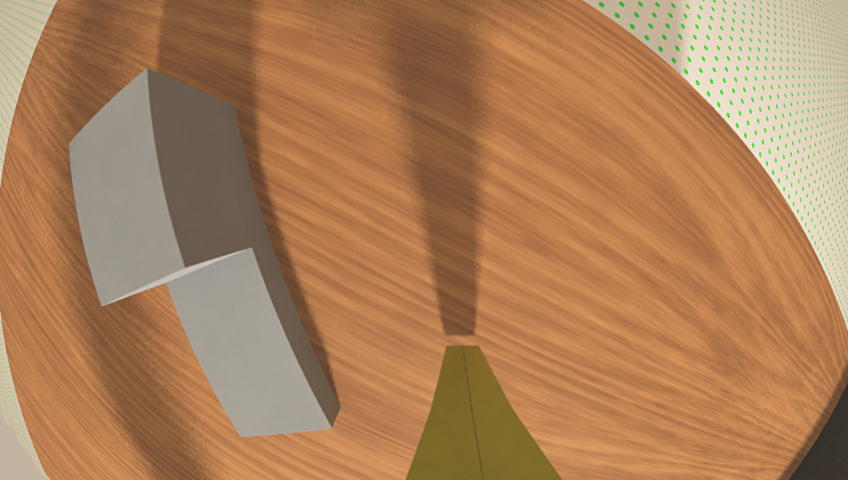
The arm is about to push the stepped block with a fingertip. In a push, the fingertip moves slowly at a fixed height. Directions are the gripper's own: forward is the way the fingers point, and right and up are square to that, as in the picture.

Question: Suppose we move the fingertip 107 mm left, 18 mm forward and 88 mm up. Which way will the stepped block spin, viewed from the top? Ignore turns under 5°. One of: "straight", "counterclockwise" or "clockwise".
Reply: counterclockwise

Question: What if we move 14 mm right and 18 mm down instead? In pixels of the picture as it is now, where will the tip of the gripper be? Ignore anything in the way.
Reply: [491, 383]

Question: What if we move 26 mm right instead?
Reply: [525, 348]
